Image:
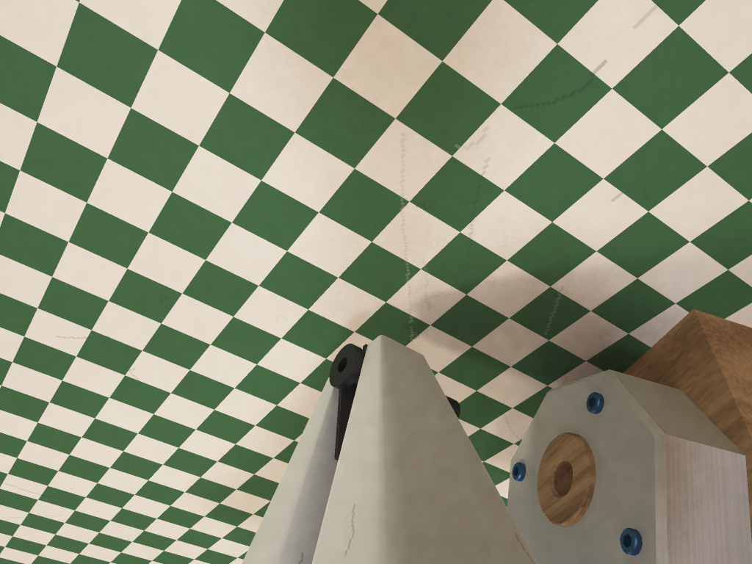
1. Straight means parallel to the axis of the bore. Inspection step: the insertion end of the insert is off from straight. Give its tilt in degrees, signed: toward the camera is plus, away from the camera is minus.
-14°
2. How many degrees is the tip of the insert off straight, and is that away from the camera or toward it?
14°, away from the camera
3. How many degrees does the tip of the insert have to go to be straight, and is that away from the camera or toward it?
14°, toward the camera
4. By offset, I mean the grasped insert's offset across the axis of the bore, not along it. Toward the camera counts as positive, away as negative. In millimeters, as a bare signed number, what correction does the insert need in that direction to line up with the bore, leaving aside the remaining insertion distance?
9.6
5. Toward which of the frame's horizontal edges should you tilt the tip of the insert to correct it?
Toward the top edge
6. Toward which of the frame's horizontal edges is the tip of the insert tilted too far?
Toward the bottom edge
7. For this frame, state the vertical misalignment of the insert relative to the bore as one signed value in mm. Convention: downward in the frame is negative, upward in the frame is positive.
+7.5 mm
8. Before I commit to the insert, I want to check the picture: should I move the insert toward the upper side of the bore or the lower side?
Move it toward the lower side in the picture.
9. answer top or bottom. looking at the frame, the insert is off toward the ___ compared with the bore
top
